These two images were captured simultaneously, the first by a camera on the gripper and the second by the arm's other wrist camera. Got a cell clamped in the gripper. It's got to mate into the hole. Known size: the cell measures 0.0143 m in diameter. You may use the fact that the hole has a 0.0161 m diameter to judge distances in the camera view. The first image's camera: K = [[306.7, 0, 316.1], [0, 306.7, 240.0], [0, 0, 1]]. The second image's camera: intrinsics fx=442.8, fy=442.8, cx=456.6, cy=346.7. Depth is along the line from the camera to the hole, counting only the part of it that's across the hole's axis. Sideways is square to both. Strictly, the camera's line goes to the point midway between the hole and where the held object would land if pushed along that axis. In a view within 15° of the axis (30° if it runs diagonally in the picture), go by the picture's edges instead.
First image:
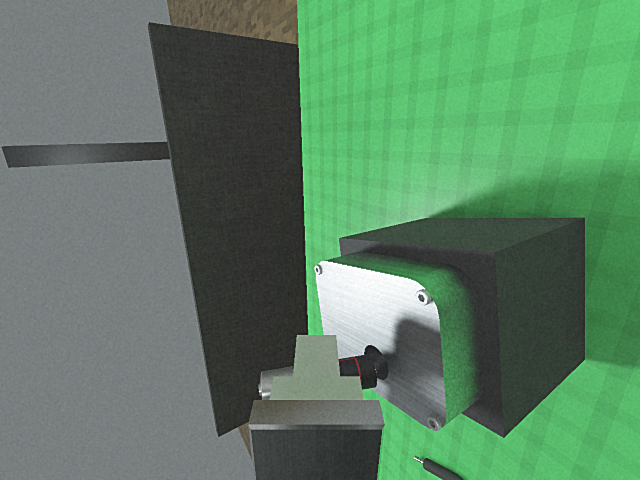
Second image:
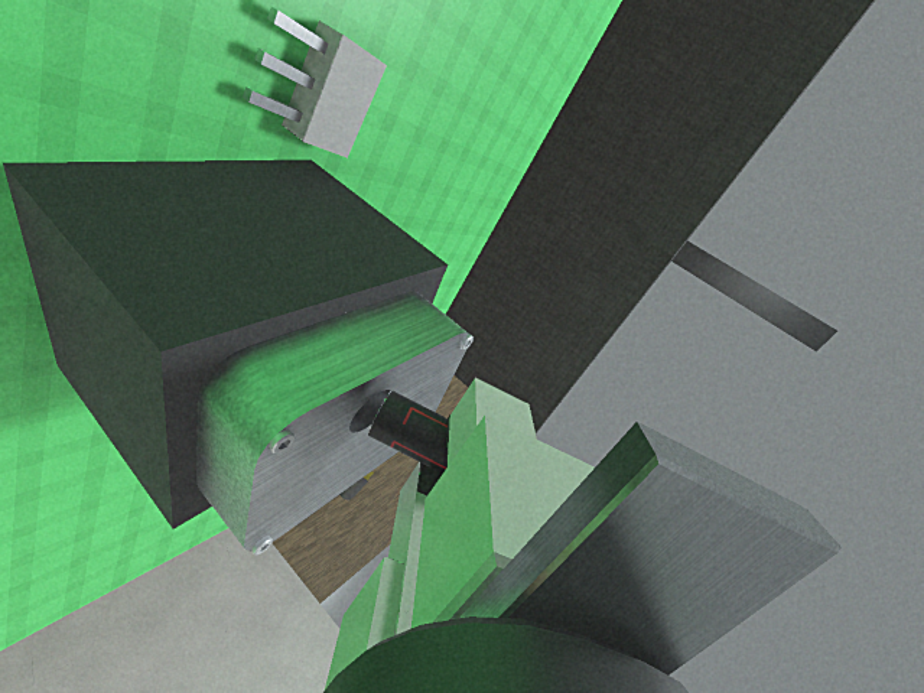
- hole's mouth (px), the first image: [375, 362]
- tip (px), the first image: [372, 370]
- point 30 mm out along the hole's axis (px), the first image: [321, 390]
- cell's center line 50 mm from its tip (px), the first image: [262, 389]
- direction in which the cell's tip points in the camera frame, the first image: [0.99, -0.11, 0.13]
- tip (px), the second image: [379, 412]
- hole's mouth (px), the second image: [371, 411]
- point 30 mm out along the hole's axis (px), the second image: [446, 485]
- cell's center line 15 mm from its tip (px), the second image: [426, 436]
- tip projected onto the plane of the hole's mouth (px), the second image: [372, 405]
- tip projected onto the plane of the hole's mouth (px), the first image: [376, 367]
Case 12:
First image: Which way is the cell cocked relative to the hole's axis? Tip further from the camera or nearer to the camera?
nearer
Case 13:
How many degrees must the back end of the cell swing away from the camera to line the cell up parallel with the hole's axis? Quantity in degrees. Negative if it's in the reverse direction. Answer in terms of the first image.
-17
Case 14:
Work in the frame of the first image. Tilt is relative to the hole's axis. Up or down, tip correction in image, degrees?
Up 16°
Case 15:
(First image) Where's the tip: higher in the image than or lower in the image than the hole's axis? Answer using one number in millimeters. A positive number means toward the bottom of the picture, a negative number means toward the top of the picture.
2.4
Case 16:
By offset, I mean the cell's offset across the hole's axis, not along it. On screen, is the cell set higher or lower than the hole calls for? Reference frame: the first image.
lower
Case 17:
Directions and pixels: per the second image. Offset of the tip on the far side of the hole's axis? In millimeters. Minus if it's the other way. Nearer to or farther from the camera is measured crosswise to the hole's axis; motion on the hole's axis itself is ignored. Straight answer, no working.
-2.4
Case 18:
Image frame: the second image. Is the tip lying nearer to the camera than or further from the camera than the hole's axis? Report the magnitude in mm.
nearer, 2.4 mm
